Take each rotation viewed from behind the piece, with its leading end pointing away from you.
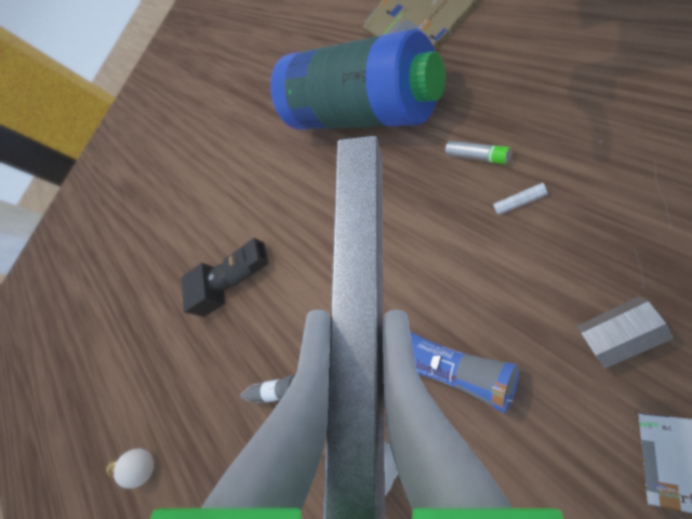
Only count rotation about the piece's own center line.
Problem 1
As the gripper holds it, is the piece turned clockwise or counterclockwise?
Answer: counterclockwise
